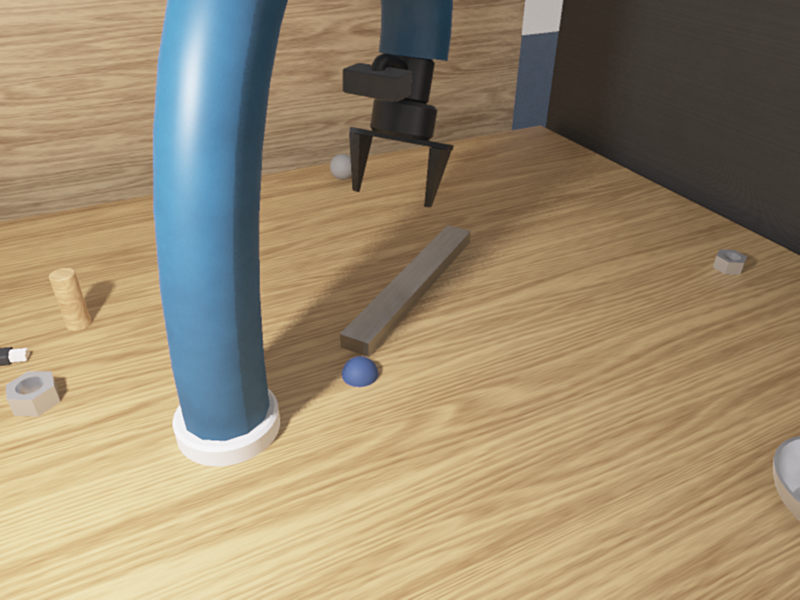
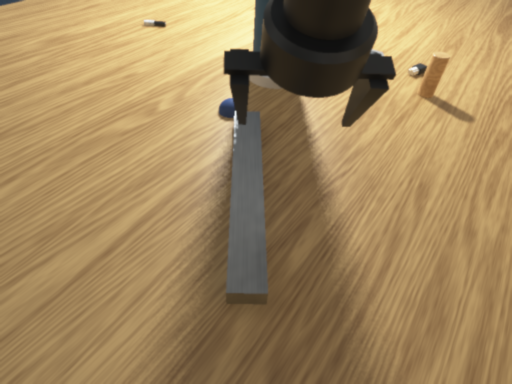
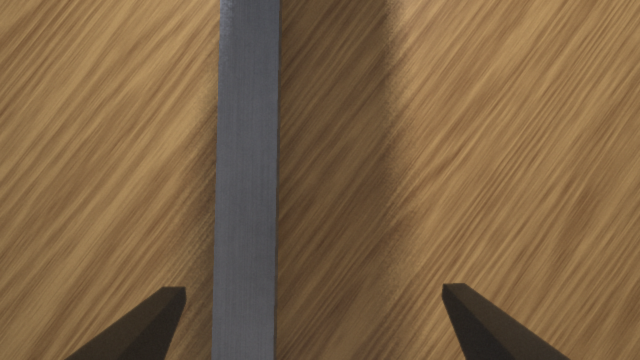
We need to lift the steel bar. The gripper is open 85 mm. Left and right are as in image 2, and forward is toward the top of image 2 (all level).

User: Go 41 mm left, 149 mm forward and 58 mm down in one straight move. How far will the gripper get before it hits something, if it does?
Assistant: All the way
